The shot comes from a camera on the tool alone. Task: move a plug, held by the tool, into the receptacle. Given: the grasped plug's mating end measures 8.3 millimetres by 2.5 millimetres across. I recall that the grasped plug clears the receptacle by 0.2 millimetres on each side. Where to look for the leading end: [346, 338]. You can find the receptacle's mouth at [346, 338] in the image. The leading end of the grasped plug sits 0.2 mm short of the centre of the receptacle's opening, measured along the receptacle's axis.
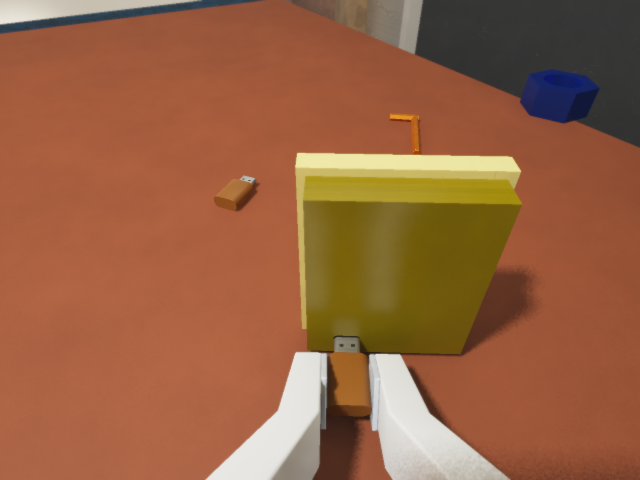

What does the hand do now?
It's lined up and straight, so push it straight in.

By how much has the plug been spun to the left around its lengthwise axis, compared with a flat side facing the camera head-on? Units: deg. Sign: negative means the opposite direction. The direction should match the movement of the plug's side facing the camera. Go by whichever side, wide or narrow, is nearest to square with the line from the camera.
-4
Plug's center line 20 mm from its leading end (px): [348, 397]
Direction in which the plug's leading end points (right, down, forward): [0.02, -0.66, 0.75]
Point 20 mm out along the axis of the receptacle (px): [348, 396]
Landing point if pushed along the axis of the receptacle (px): [346, 338]
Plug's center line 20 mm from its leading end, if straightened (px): [348, 397]
